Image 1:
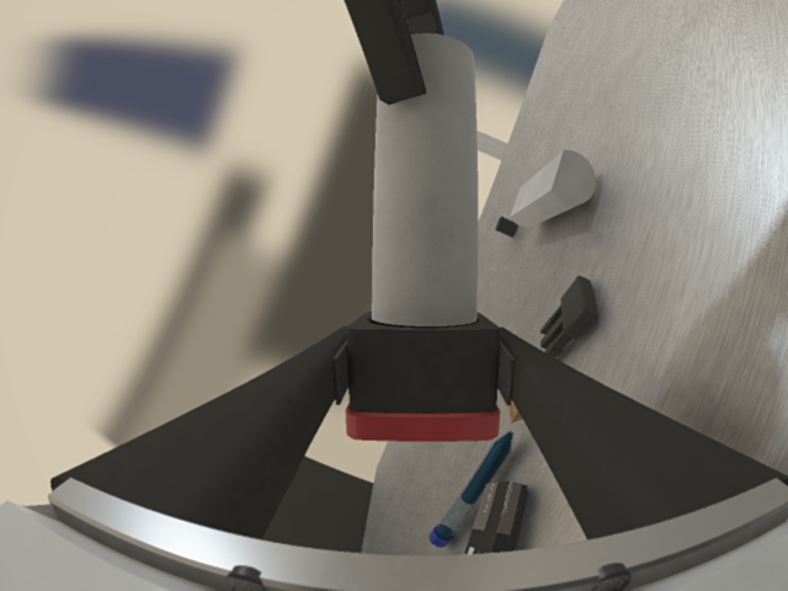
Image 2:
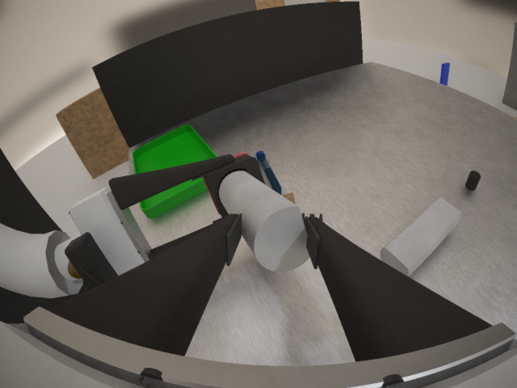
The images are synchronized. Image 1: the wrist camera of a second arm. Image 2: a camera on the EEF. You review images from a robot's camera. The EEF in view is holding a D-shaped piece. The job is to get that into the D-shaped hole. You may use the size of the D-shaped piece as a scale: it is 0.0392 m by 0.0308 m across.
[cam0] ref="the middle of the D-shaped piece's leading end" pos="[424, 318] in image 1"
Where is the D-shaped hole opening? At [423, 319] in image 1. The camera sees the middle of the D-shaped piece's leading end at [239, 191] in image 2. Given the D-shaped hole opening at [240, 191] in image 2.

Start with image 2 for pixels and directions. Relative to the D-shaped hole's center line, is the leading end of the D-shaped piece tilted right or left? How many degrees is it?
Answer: 0°
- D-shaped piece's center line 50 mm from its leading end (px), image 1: [426, 186]
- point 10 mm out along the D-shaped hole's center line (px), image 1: [423, 292]
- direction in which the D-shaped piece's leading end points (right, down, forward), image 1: [-0.01, 1.00, 0.05]
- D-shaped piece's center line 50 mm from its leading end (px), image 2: [256, 208]
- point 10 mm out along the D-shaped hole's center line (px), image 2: [242, 193]
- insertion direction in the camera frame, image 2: [-0.35, -0.23, 0.91]
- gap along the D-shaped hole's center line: 0.0004 m
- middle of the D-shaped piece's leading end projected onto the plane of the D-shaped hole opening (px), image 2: [239, 191]
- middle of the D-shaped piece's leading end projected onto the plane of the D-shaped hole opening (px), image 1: [424, 319]
